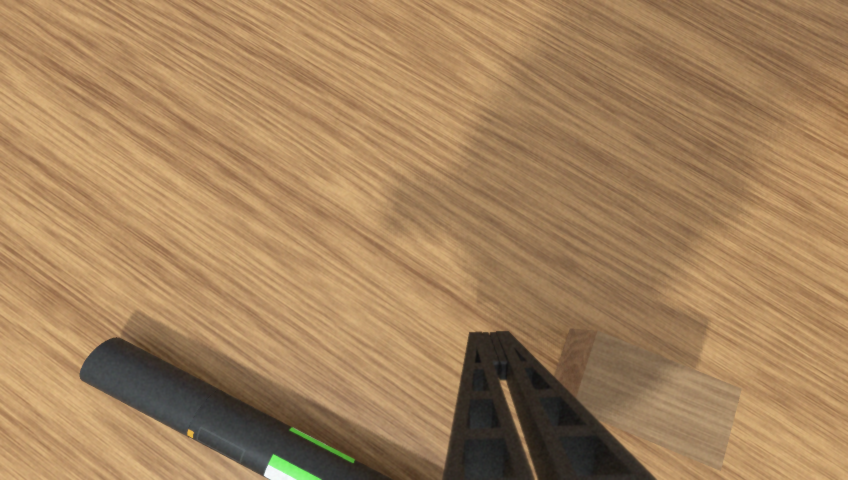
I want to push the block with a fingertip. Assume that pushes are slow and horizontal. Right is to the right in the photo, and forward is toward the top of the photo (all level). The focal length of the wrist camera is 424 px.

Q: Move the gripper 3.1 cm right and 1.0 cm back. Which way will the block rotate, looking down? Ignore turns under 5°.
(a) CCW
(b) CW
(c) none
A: c
